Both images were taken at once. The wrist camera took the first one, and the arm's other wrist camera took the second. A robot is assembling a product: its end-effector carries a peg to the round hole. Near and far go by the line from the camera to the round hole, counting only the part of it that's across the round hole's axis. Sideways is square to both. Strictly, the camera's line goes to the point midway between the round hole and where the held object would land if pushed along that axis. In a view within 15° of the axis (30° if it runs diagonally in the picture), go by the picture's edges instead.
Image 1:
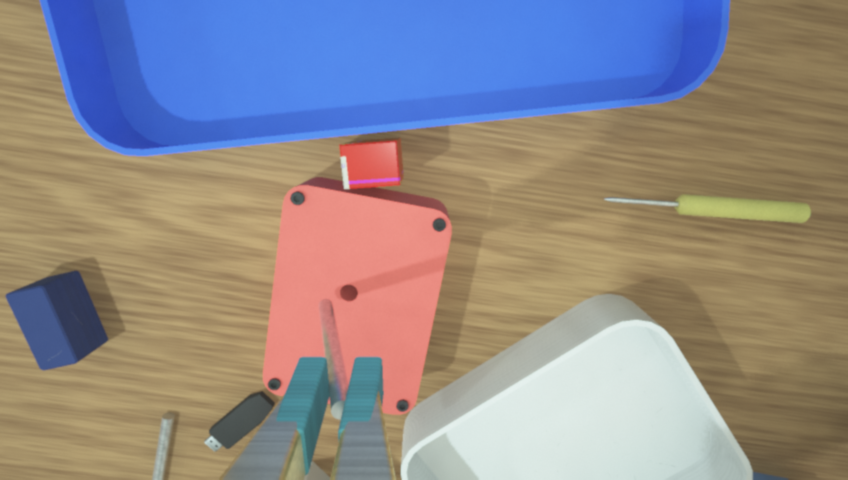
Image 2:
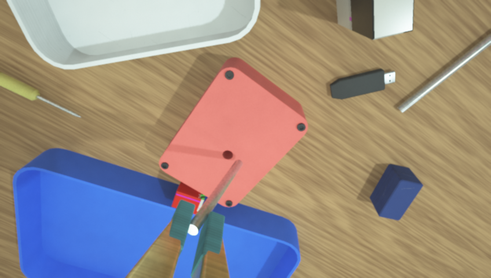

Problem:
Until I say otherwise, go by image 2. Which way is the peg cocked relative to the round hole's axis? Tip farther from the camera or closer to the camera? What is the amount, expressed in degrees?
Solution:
Farther, 5°
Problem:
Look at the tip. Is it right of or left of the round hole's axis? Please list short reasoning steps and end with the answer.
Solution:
Tip at (238, 163), round hole at (227, 154)
Gap along the axis ≈ 7.7 mm
Pushed straight in, it lands at (239, 157)
Its miss has a component of 12.1 px right
Scale that way ≈ 1.46 px/mm
Offset = 12.1 / 1.46 = 8.3 mm
=> Right
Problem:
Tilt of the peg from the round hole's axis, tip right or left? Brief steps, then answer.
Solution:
Tip at (238, 163)
50 mm back along its center line: (208, 206)
If it were straight, that would be at (231, 219)
The difference has a component of 24.2 px left
At about 2.01 px/mm, that's 24.2 / 2.01 = 12.0 mm
Its rear end leans asin(12.0 / 50) = 14° that way, so its tip points right
=> Right
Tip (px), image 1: (325, 305)
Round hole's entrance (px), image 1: (348, 293)
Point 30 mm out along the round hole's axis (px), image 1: (335, 324)
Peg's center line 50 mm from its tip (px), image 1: (336, 372)
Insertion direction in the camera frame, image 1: [0.00, -0.25, 0.97]
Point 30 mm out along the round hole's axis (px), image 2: (221, 182)
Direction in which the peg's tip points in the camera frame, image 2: [0.28, -0.34, 0.90]
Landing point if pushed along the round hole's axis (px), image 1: (329, 298)
